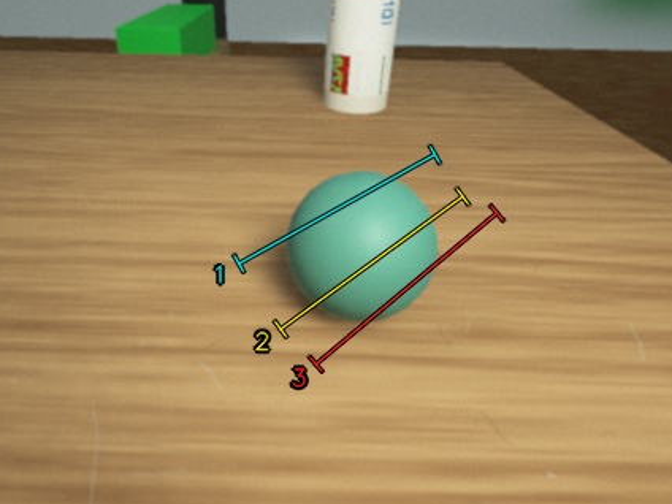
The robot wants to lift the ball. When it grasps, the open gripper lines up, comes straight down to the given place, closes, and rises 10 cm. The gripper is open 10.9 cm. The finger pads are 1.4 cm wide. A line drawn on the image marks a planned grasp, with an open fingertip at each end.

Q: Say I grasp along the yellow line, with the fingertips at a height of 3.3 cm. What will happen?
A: It's held firmly, and lifts cleanly.
